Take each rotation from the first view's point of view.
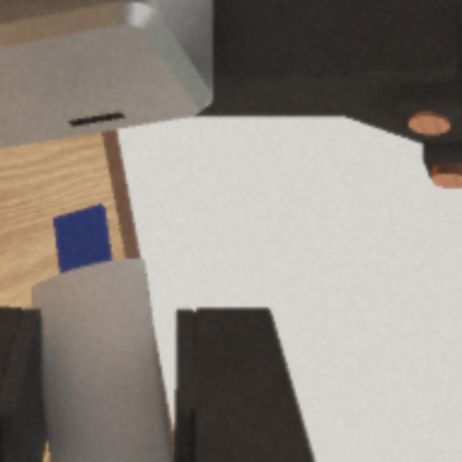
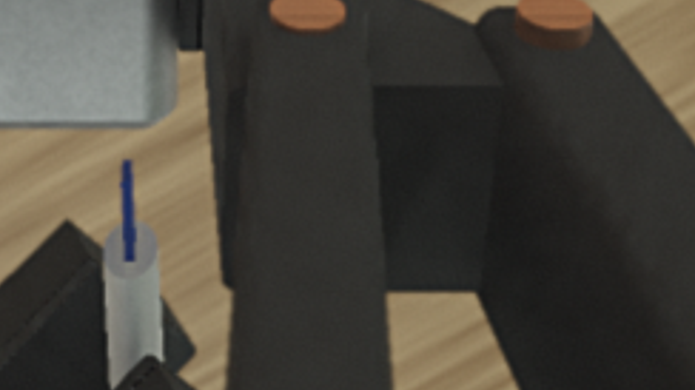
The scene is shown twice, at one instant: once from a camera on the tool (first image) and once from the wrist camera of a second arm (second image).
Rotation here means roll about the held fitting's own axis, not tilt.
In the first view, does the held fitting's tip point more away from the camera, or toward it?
away
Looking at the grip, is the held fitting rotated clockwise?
no
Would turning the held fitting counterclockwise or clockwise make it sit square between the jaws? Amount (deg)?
clockwise, 21°
